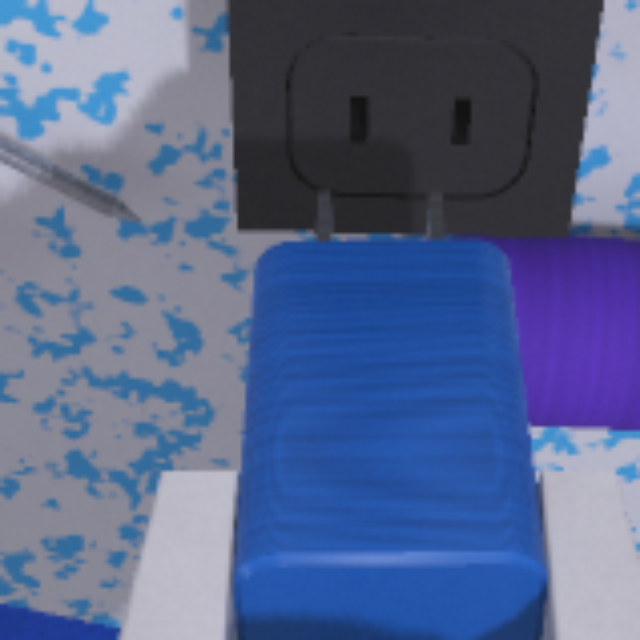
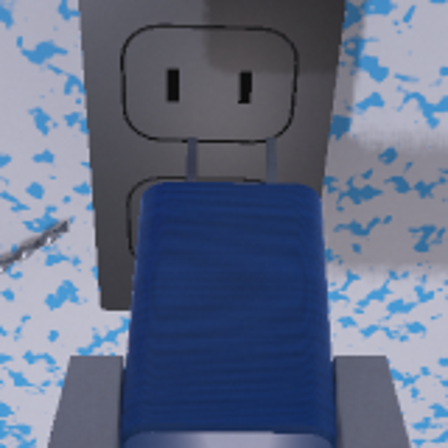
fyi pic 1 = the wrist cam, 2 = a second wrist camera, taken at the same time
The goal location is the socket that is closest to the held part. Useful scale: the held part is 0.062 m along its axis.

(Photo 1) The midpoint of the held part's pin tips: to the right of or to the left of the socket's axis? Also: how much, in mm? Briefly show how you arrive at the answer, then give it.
Leading end at (379, 210), socket at (410, 121)
Gap along the axis ≈ 17.6 mm
Pushed straight in, it lands at (379, 120)
Its miss has a component of 30.8 px to the left
Scale that way ≈ 8.07 px/mm
Offset = 30.8 / 8.07 = 3.8 mm
Answer: Left, 3.8 mm
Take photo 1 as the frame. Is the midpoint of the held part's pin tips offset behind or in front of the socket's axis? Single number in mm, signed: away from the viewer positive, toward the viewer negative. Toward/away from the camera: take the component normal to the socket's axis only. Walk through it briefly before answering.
Photo 1: leading end at (379, 210), socket at (410, 121)
Photo 2: leading end at (231, 150), socket at (209, 86)
Let g be the gap along the axis, d the offset away from photo 1's camera, and s the offset to the right in photo 1
s ≈ -3.8 mm
In photo 1 it looks 10.2 mm out along the axis: 0.59 g + 0.81 d + 0.01 s = 10.2
In photo 2 it looks 10.2 mm out along the axis: 0.57 g - 0.82 d + 0.03 s = 10.2
Solving: g = 17.7 mm, d = -0.3 mm
Answer: -0.3
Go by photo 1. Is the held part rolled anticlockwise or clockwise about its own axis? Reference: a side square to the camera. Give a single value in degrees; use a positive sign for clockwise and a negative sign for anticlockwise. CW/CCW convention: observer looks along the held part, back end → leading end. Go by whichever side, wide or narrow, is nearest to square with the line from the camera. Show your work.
Across its leading end, its midline runs from (318, 211) to (440, 210)
Square to the camera, that would run from (318, 212) to (440, 209)
So it's rolled about 1° clockwise
Answer: 1
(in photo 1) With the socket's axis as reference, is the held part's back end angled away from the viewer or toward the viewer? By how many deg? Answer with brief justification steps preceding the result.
Leading end at (379, 210)
50 mm back along its center line: (387, 535)
If it were straight, that would be at (379, 552)
The difference has a component of 16.4 px toward the viewer
At about 6.69 px/mm, that's 16.4 / 6.69 = 2.5 mm
Its back end leans asin(2.5 / 50) = 3° that way, so its leading end points away from the viewer
Answer: Toward, 3°
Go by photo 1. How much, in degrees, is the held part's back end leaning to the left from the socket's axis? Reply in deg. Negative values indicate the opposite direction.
-1
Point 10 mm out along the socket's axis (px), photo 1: (411, 171)
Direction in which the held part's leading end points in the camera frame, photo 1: [-0.01, -0.68, 0.73]
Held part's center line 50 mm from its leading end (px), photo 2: (228, 399)
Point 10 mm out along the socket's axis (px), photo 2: (208, 121)
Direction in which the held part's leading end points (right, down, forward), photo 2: [0.01, -0.75, 0.66]
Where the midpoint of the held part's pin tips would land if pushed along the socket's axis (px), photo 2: (231, 87)
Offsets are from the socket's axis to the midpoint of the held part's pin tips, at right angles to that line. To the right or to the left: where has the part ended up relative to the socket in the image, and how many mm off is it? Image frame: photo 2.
To the right, 3.8 mm
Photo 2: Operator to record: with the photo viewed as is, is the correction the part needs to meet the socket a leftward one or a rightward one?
Leftward
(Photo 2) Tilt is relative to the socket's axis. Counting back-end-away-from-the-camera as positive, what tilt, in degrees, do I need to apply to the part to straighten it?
-3 degrees
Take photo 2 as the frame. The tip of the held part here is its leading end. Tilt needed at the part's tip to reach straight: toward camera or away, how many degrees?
Away, 3°
